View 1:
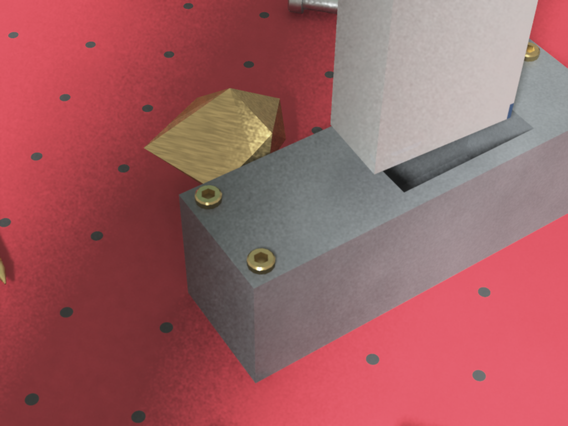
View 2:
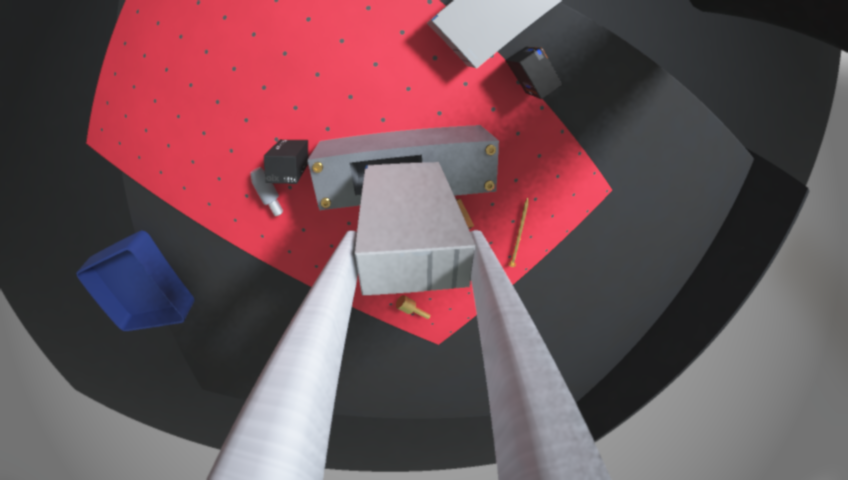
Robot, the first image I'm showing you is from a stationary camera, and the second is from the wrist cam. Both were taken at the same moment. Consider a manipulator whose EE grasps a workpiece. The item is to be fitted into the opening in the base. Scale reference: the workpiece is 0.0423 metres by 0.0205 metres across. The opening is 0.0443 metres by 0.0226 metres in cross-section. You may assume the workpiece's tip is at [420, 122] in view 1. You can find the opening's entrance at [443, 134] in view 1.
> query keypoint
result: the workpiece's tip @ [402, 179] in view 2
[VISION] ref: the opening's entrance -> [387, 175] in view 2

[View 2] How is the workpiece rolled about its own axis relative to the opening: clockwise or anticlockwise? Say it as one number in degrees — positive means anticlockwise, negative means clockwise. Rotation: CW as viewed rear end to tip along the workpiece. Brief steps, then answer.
Across its tip, its midline runs from [368, 181] to [437, 177]
Matched to the opening, that would run from [368, 183] to [437, 176]
So it's rolled about 3° clockwise
=> -3
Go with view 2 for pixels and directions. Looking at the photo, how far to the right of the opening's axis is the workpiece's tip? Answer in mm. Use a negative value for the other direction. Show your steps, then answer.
Tip at [402, 179], opening at [387, 175]
Gap along the axis ≈ 8.8 mm
Pushed straight in, it lands at [402, 173]
Its miss has a component of 14.7 px to the right
Scale that way ≈ 1.62 px/mm
Offset = 14.7 / 1.62 = 9.1 mm
=> 9.1
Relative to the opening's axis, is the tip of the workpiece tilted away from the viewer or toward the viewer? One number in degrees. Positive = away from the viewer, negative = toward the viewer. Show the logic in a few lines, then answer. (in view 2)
If it were straight, the workpiece would be seen about 24° from end-on
It's seen about 24° from end-on
Its rear end leans 24 - 24 = 0°
=> 0
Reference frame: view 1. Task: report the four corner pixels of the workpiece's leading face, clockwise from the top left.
[333, 126], [462, 76], [506, 118], [374, 173]
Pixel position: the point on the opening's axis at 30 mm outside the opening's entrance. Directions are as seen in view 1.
[459, 46]
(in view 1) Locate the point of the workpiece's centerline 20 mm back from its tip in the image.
[429, 62]
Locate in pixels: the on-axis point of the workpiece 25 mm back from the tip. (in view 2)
[405, 198]
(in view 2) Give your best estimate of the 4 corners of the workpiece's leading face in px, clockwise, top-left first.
[367, 166], [437, 162], [436, 192], [369, 195]
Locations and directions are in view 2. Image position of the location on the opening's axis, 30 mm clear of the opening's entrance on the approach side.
[388, 196]
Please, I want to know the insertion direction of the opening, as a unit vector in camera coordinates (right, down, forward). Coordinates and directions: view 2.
[-0.10, -0.55, 0.83]
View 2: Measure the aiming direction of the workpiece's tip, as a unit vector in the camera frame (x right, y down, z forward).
[-0.10, -0.55, 0.83]
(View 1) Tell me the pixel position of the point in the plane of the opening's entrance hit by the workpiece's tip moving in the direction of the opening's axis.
[417, 147]
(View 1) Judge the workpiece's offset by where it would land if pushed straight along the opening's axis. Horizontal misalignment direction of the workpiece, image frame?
left
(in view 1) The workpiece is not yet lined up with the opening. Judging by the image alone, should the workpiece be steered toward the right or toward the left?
Toward the right
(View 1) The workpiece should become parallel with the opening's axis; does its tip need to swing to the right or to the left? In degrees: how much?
0°
